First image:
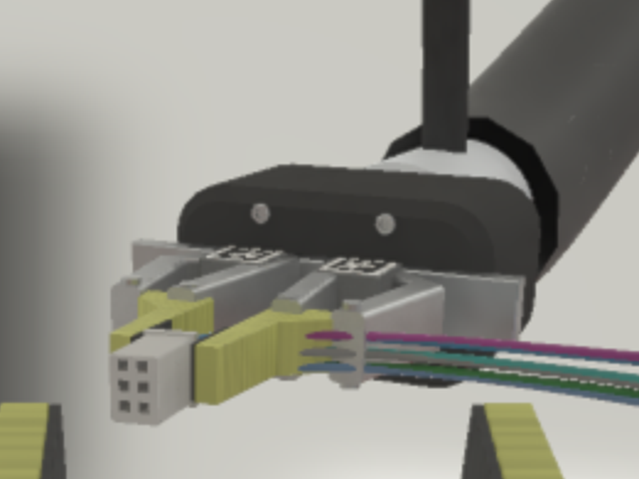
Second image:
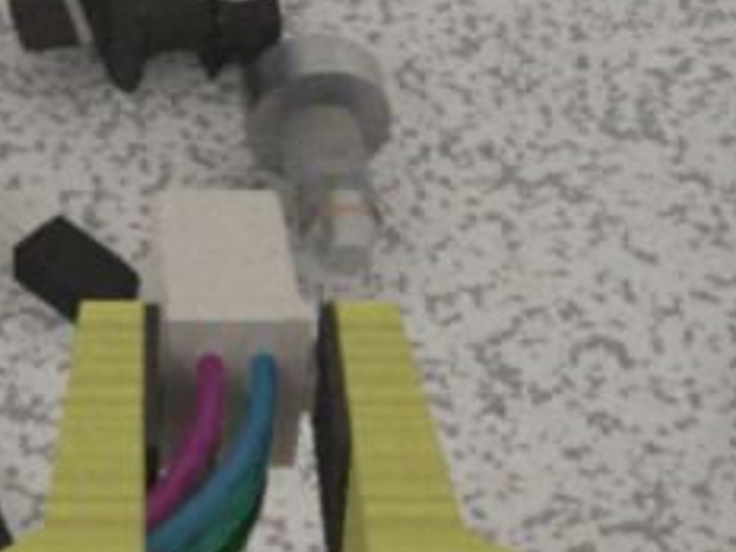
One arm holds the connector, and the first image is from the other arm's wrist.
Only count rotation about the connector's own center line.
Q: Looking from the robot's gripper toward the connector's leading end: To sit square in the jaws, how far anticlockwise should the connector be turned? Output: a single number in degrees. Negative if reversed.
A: +2
